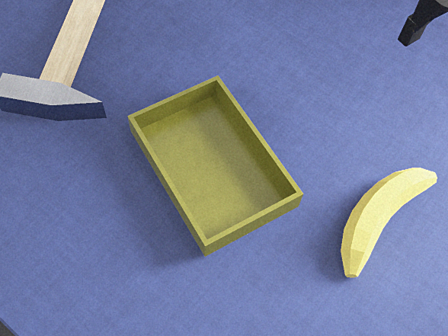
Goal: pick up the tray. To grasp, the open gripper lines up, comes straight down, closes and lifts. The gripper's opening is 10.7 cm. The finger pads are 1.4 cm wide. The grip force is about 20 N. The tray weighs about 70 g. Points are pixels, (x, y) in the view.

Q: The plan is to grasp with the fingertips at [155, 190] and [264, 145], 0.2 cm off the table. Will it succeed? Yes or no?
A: Yes
